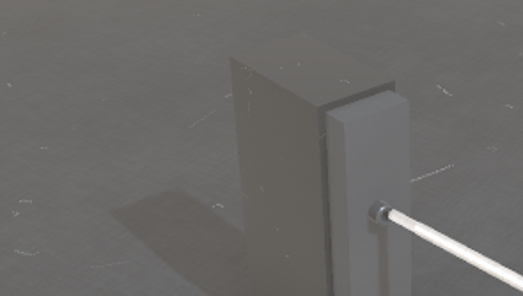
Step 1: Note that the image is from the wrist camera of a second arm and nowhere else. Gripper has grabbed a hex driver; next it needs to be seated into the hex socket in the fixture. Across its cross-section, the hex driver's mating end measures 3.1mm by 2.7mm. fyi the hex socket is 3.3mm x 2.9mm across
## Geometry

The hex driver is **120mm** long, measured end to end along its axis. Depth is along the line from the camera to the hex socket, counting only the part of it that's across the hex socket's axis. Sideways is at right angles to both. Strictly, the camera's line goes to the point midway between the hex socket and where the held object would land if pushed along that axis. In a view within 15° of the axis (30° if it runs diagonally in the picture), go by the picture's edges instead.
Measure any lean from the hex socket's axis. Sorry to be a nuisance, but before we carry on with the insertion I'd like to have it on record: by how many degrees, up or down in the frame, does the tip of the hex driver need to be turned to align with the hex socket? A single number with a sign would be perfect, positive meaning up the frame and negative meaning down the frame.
+3.5°

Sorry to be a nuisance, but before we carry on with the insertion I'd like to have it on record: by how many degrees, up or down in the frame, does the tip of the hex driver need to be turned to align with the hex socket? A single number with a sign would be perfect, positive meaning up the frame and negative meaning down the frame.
+3.5°

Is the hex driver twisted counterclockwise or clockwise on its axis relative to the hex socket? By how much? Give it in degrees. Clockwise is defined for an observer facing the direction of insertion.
Hard to tell from this view: somewhere between 14.0 deg clockwise and 35.0 deg counterclockwise. I'd look again from closer, or from another side.

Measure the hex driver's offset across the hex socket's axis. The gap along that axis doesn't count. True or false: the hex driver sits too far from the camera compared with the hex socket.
True

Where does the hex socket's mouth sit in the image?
(386, 216)

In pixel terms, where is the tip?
(392, 214)

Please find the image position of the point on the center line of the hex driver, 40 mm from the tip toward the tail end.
(507, 275)

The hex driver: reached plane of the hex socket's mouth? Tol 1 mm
yes

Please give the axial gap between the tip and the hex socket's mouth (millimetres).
0.2 mm

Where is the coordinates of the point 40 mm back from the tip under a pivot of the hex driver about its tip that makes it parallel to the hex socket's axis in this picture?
(499, 283)

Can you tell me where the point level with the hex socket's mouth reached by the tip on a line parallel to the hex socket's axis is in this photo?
(391, 214)
